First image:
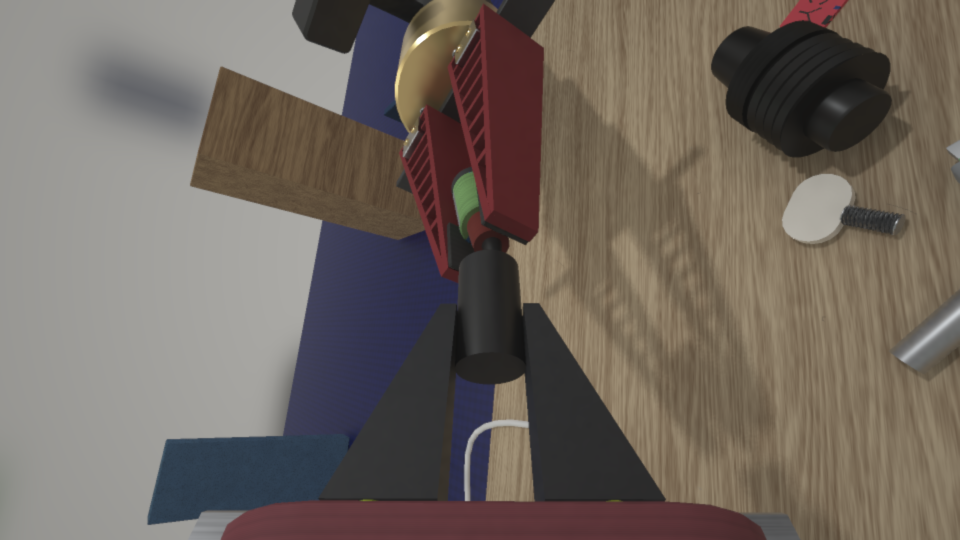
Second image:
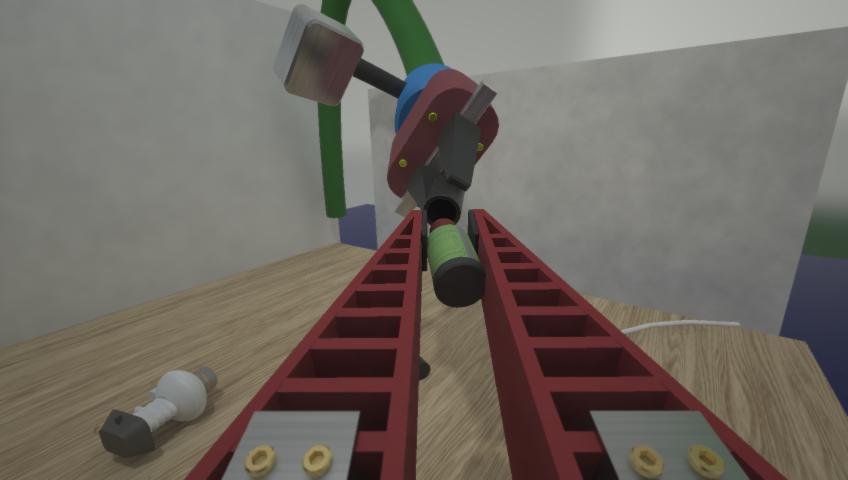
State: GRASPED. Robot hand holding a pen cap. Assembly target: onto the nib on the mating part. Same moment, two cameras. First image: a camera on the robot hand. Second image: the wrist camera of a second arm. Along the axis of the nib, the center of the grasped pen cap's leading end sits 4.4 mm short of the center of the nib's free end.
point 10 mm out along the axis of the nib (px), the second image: [437, 213]
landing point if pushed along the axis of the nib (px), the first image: [486, 259]
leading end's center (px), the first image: [488, 268]
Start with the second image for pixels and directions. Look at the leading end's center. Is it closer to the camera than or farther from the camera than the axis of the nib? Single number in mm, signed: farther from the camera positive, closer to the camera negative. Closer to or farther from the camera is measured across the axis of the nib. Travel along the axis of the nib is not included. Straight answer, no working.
-2.3
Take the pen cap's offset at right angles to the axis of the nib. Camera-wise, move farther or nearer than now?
Farther
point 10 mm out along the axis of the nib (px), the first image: [502, 280]
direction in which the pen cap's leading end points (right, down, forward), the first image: [0.00, -0.76, 0.65]
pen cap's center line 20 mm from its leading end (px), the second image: [446, 196]
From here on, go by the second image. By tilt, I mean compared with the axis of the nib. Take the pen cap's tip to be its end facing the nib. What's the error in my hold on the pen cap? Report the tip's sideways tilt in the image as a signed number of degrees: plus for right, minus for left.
-14.8°
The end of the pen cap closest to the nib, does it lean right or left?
It leans left.
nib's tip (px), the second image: [440, 222]
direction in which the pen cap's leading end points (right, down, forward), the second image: [-0.16, 0.47, -0.87]
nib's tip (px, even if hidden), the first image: [496, 260]
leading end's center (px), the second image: [441, 212]
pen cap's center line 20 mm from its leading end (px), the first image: [489, 327]
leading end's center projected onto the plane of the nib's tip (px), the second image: [443, 217]
